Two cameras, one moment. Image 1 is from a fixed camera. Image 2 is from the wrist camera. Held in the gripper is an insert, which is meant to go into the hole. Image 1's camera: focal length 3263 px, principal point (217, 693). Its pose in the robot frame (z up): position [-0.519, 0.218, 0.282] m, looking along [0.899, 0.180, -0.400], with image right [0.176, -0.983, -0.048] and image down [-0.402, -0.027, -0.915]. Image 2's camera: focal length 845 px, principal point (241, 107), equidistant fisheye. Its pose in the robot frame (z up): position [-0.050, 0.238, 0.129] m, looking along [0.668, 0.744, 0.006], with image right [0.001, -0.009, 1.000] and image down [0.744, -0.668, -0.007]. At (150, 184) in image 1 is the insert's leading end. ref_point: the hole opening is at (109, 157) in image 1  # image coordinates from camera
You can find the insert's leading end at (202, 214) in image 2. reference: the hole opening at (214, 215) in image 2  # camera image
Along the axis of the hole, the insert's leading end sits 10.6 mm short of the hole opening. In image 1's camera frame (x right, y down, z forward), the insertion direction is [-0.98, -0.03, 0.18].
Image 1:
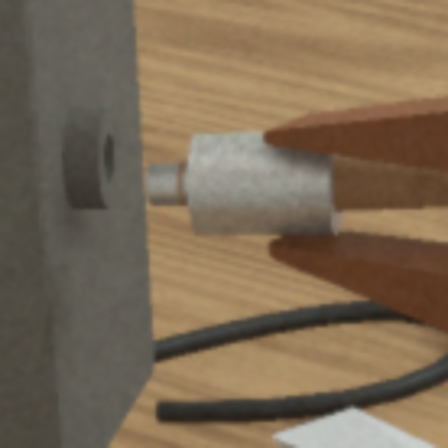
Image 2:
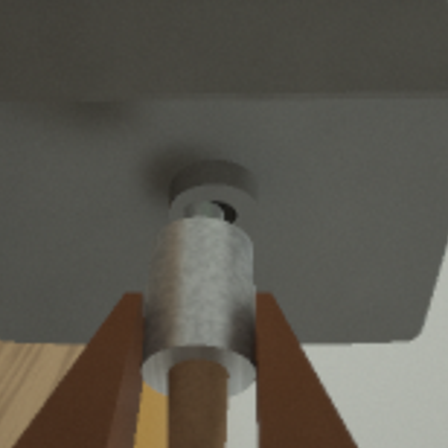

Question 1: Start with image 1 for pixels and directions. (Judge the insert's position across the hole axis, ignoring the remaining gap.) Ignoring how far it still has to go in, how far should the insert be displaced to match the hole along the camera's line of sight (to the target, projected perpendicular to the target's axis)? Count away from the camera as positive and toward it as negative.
+11.8 mm

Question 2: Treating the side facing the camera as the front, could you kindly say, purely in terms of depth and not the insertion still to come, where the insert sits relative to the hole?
In front of it

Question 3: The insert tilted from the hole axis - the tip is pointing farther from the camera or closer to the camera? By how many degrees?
0°

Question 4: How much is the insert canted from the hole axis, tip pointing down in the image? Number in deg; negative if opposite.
0

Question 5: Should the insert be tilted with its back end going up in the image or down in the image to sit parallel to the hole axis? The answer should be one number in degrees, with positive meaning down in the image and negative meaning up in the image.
0
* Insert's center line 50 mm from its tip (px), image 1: (413, 184)
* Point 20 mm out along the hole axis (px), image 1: (210, 157)
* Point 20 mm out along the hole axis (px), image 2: (213, 292)
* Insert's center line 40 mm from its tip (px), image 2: (197, 398)
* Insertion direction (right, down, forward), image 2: [-0.01, -0.67, 0.74]
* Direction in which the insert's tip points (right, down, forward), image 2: [-0.01, -0.67, 0.74]
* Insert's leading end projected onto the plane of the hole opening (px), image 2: (203, 174)
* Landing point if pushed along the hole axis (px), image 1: (96, 184)

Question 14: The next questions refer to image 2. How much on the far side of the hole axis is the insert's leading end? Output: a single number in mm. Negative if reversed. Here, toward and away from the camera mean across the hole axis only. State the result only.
-12.7

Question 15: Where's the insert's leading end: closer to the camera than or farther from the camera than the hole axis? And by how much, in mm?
Closer, 12.7 mm
